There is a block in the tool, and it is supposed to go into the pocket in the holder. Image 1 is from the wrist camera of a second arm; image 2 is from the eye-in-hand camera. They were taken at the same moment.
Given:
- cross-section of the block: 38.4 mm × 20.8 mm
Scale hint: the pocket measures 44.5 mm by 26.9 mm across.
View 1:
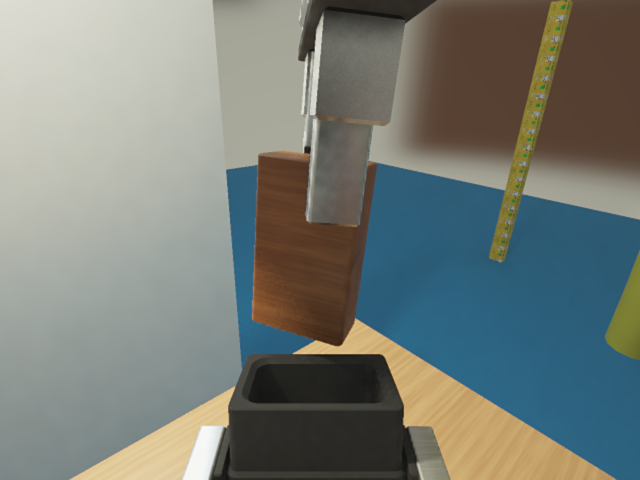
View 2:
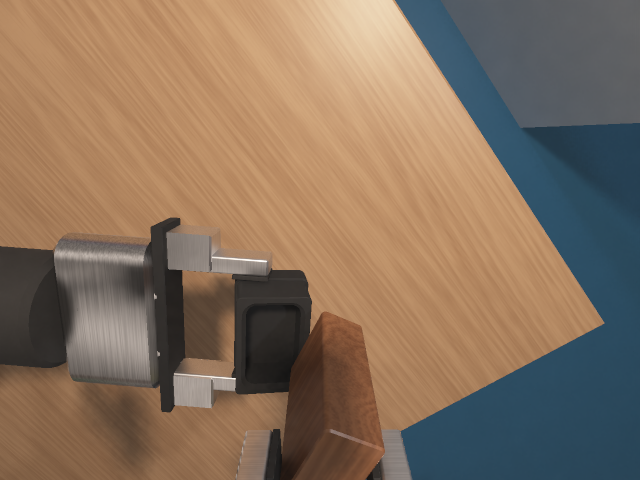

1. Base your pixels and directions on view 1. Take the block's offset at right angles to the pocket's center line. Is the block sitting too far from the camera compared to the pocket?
Yes
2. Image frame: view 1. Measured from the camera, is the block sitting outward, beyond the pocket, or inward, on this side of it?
Outward
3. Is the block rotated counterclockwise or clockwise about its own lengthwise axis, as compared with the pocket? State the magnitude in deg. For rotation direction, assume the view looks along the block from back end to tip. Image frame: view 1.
21° clockwise
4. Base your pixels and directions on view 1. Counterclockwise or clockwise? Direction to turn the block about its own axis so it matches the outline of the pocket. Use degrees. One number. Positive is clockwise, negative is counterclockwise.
-21
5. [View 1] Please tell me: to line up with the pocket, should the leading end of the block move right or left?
right
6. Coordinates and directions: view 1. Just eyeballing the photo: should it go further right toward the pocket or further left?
It should go further right.
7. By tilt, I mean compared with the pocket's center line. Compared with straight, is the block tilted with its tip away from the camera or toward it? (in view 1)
It's tilted with its tip away from the camera.
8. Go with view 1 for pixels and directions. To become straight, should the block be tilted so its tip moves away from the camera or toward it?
It should be tilted so its tip moves toward the camera.
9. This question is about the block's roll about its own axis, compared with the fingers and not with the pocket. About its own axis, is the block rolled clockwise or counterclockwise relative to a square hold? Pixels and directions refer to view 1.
clockwise
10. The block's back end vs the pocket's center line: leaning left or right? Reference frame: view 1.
right
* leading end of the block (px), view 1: (303,321)
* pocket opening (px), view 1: (316,377)
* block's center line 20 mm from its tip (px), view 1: (307,277)
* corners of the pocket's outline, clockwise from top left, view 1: (258,359), (373,359), (387,399), (245,399)
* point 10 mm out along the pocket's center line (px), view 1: (316,350)
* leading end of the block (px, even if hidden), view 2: (325,348)
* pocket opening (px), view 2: (272,347)
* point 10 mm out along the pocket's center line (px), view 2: (274,359)
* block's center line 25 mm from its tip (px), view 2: (326,386)
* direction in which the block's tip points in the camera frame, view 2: [0.01, -0.36, 0.93]
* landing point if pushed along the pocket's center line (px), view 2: (321,337)
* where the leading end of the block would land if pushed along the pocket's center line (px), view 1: (303,346)
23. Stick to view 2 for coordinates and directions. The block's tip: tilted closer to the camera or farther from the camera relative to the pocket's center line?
closer
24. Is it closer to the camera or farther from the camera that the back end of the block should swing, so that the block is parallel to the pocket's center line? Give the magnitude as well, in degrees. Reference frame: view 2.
3° closer
